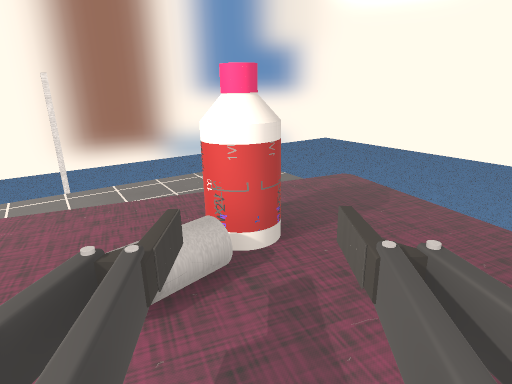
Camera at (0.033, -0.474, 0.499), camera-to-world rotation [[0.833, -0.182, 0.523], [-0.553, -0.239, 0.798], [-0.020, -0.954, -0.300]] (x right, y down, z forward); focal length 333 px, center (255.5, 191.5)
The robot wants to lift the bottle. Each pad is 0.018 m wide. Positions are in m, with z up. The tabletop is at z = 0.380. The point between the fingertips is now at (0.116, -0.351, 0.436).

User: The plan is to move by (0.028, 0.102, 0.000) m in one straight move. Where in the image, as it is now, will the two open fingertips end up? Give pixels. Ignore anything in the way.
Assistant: (167, 175) and (264, 173)

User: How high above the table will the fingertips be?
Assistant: 0.056 m

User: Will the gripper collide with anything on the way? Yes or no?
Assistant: Yes
